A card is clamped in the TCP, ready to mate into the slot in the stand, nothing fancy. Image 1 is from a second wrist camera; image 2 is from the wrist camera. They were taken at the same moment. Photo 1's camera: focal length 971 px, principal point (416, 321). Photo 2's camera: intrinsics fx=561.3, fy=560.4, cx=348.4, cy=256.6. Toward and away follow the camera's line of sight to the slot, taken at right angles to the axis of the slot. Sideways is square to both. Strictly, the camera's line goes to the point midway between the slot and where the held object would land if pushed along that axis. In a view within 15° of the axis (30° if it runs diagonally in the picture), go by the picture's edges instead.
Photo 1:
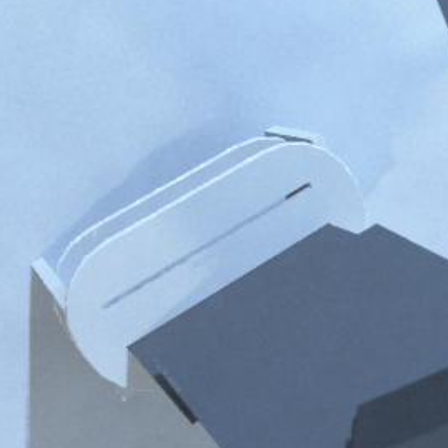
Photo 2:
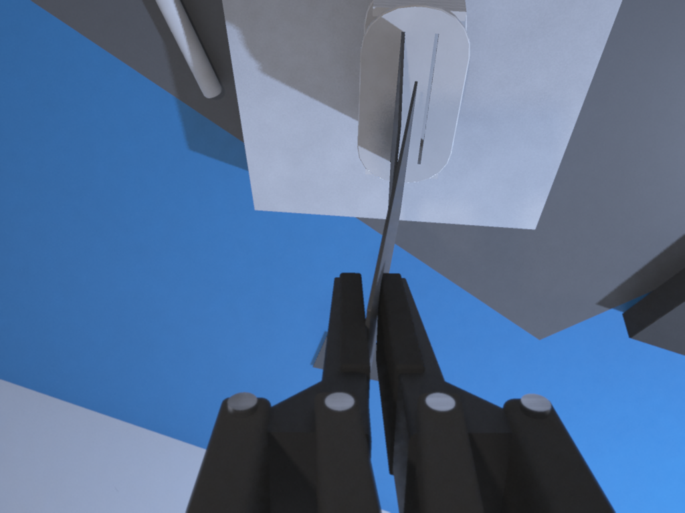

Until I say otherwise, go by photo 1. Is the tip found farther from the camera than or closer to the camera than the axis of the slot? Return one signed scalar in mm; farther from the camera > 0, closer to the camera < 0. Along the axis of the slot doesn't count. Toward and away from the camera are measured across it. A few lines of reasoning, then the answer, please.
Photo 1: tip at (268, 290), slot at (209, 244)
Photo 2: tip at (407, 153), slot at (427, 105)
Let g be the gap along the axis, d the offset away from photo 1's camera, and s the offset downward in photo 1
s ≈ 2.2 mm
In photo 1 it looks 14.6 mm out along the axis: 0.32 g + 0.95 d - 0.01 s = 14.6
In photo 2 it looks 15.1 mm out along the axis: 0.55 g + 0.31 d - 0.77 s = 15.1
Solving: g = 27.0 mm, d = 6.3 mm
Answer: 6.3

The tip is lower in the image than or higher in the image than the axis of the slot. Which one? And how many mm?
2.2 mm lower

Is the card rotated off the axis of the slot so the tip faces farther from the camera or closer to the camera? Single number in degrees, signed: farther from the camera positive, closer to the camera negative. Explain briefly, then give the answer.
If it were straight, the card would be seen about 23° from end-on
It's seen about 28° from end-on
Its back end leans 28 - 23 = 5° farther from the camera, so its tip points closer to the camera
Answer: -5

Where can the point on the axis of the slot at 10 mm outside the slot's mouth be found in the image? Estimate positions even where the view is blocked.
(223, 251)

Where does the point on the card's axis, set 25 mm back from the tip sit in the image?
(319, 329)

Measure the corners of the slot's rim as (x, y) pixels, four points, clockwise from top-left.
(104, 303), (305, 184), (308, 189), (107, 308)

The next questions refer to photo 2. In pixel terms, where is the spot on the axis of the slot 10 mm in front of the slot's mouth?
(427, 121)

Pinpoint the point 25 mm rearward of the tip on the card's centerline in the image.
(397, 203)

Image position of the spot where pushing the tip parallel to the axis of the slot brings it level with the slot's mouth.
(408, 107)

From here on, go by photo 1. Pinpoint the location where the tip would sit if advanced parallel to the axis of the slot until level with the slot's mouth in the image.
(228, 266)
